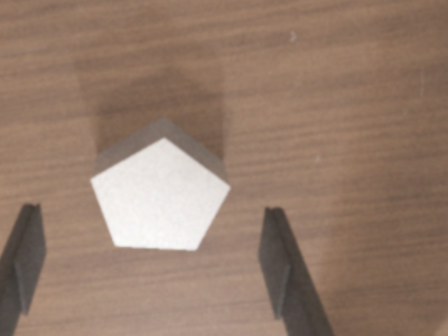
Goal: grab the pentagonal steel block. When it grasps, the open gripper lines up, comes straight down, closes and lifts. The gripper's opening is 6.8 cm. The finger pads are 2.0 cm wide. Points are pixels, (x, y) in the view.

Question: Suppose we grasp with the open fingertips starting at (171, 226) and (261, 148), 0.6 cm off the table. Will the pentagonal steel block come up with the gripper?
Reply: No
